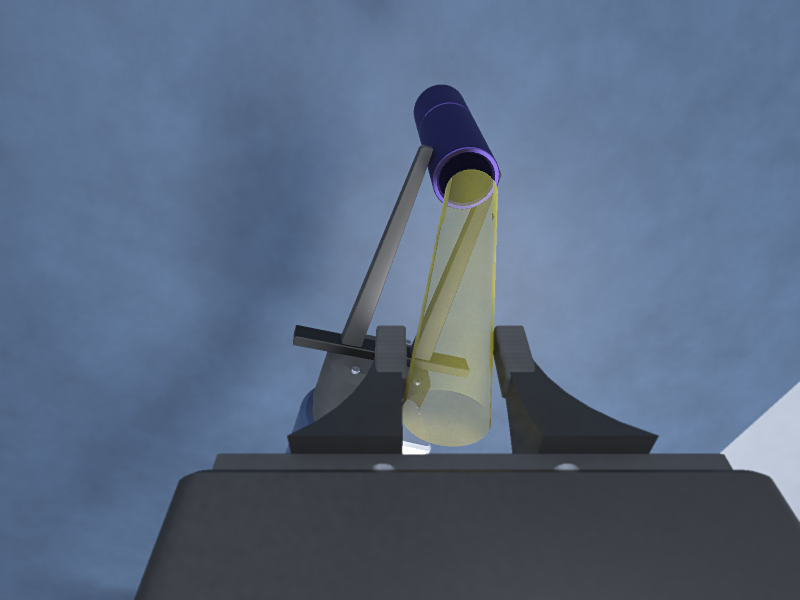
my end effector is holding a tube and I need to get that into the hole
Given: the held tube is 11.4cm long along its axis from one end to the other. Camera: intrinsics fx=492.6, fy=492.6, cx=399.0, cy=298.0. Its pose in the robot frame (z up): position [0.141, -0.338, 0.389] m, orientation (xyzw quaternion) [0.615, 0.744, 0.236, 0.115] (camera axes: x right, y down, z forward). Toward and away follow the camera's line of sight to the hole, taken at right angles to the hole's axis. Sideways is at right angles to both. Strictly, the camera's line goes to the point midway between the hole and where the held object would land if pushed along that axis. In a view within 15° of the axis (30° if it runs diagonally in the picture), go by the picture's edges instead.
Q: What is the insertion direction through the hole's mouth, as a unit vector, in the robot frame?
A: [-0.19, 0.00, -0.98]
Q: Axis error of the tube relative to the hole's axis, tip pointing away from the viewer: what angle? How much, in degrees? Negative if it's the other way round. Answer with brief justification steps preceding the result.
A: Tip at (471, 192)
50 mm back along its center line: (463, 262)
If it were straight, that would be at (499, 264)
The difference has a component of 11.9 px toward the viewer
At about 2.34 px/mm, that's 11.9 / 2.34 = 5.1 mm
Its back end leans asin(5.1 / 50) = 6° that way, so its tip points away from the viewer
Answer: 6
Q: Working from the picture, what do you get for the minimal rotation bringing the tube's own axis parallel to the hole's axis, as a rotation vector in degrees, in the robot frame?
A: [-13, -3, 3]
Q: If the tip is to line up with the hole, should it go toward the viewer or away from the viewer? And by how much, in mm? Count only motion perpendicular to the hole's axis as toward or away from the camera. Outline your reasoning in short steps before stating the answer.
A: Tip at (471, 192), hole at (466, 179)
Gap along the axis ≈ 10.2 mm
Pushed straight in, it lands at (466, 181)
Its miss has a component of 1.4 px away from the viewer
Scale that way ≈ 2.07 px/mm
Offset = 1.4 / 2.07 = 0.7 mm
Answer: 0.7 mm toward
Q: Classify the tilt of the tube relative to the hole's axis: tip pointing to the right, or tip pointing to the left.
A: right
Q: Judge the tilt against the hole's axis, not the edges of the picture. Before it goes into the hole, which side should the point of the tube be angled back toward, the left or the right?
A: It should be angled back toward the left.
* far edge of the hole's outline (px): (474, 201)
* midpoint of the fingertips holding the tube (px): (449, 335)
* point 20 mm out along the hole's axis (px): (475, 203)
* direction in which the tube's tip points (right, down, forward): [0.16, -0.63, 0.76]
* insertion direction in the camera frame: [-0.08, -0.64, 0.76]
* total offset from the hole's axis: 0.7 mm
